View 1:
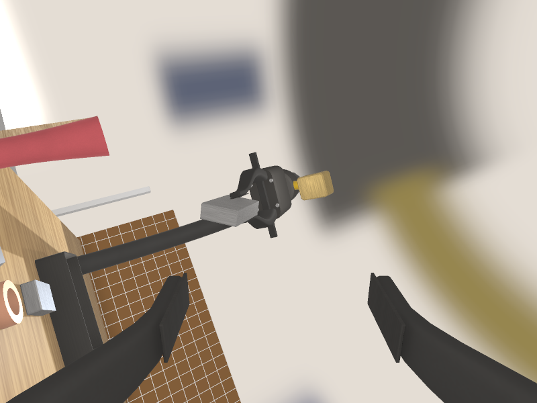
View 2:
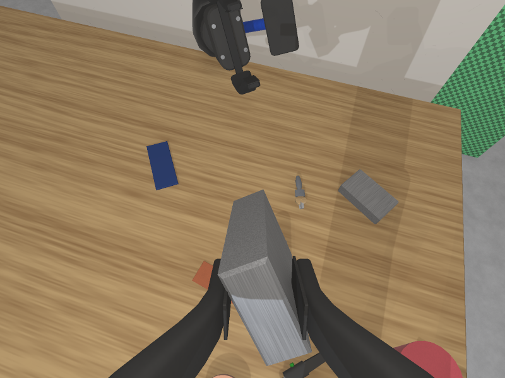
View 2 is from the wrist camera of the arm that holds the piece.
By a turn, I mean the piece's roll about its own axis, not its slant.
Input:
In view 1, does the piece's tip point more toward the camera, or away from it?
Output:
Toward
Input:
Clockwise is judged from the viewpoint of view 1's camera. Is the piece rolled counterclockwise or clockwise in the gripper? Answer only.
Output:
Clockwise
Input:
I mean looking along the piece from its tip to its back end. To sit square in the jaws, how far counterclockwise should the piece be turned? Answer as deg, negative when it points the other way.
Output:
23
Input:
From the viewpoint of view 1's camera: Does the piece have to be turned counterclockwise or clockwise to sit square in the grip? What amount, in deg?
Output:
Counterclockwise, 23°
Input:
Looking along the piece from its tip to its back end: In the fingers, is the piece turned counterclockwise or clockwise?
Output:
Clockwise
